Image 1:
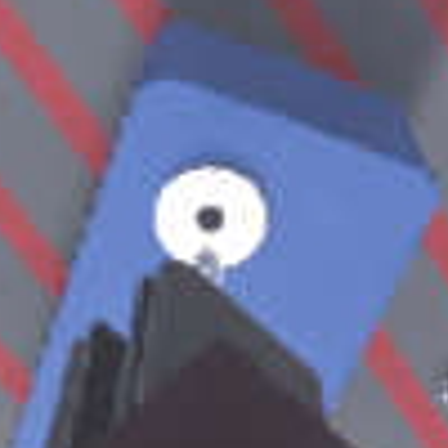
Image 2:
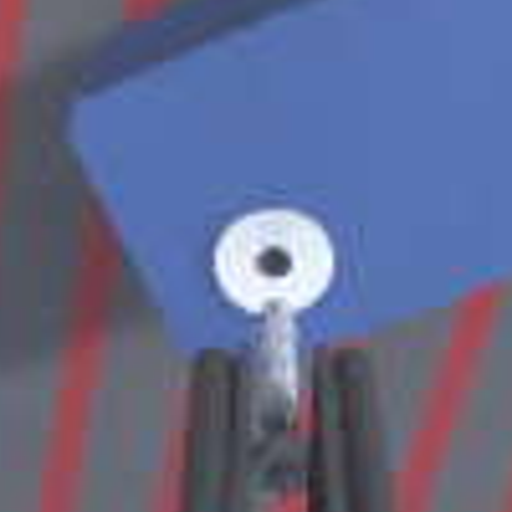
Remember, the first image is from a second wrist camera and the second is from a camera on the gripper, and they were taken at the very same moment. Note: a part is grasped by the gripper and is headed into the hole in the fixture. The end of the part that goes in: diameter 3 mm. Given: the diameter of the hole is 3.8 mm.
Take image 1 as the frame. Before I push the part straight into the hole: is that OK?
Yes. It's lined up and straight, so slide it straight in.
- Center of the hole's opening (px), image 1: (210, 218)
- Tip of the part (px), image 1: (206, 258)
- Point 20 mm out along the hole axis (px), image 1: (205, 308)
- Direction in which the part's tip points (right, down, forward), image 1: [0.06, -0.42, 0.90]
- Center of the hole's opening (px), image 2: (274, 263)
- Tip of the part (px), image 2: (276, 309)
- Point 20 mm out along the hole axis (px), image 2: (276, 367)
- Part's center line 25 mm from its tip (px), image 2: (282, 470)
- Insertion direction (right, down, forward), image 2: [0.04, -0.33, 0.94]
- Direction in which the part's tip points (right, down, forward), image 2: [0.04, -0.33, 0.94]
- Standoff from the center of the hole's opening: 9.6 mm
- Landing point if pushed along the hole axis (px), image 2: (275, 263)
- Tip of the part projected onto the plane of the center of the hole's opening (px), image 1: (209, 219)
